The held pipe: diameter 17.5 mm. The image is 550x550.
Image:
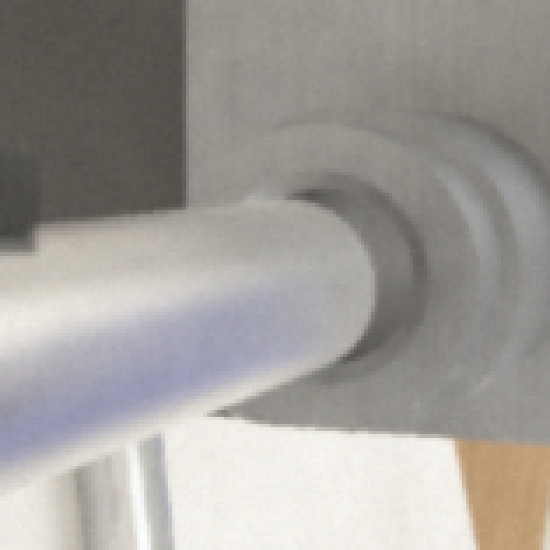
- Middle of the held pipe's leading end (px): (287, 286)
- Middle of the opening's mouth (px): (318, 277)
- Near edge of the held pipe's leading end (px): (372, 265)
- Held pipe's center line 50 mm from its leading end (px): (88, 335)
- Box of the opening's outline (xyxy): [233, 189, 408, 365]
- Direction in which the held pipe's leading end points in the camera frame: [0.52, -0.03, 0.85]
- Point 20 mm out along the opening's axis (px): (259, 291)
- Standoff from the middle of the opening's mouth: 10.5 mm
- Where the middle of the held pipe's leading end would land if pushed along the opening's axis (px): (317, 278)
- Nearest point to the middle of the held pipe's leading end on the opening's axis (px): (288, 284)

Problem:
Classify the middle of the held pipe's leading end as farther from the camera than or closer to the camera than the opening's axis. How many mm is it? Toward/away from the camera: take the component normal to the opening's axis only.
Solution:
Farther, 0.2 mm
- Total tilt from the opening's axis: 0 deg
